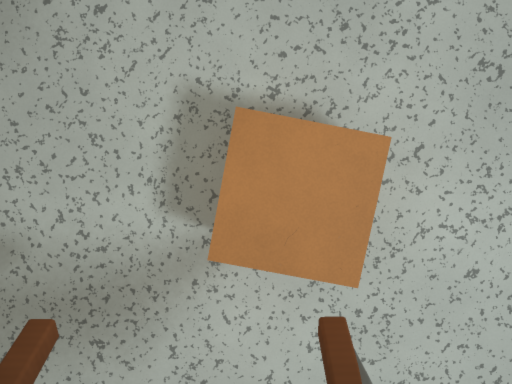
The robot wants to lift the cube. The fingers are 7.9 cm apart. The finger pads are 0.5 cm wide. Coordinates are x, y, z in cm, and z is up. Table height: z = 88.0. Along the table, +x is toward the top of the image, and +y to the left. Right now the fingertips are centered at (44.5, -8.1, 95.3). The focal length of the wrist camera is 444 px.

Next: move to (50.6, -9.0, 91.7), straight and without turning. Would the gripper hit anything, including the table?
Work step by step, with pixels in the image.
Path of the gripper's tip: (188, 326) to (223, 129)
Height above the table: 7.3 cm to 3.7 cm
After 3.7 cm, a finger hits the cube at (344, 221).
Answer: Yes
